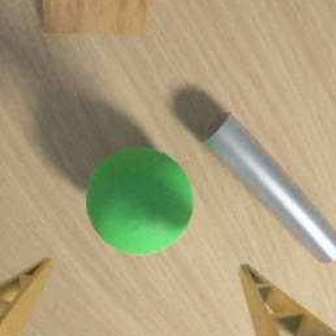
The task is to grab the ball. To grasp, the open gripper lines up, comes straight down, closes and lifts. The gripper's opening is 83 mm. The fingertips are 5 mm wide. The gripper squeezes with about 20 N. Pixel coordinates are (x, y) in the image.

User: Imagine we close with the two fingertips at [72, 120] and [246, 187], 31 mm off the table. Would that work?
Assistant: No.
